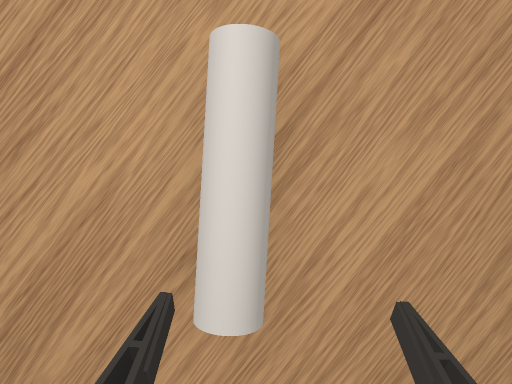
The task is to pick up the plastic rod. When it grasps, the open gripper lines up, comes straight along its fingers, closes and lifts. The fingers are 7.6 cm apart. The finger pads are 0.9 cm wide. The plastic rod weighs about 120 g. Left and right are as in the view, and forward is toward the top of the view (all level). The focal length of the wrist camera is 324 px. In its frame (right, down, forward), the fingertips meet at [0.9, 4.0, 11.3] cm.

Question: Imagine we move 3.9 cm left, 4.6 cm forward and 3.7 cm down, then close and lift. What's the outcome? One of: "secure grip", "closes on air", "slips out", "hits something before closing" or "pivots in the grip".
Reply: slips out

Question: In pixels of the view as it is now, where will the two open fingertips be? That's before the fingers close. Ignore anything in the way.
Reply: [110, 173] and [275, 179]

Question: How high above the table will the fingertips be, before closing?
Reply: 3.2 cm

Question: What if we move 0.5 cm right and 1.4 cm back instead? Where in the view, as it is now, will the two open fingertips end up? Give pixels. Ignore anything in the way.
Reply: [187, 342] and [405, 350]

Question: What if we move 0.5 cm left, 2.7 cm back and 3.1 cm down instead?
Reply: [180, 336] and [351, 342]

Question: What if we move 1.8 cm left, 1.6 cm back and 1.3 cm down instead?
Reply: [135, 330] and [331, 337]

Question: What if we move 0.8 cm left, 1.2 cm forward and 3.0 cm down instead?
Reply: [172, 249] and [346, 256]

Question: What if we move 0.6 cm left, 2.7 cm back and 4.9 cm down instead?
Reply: [187, 320] and [339, 326]
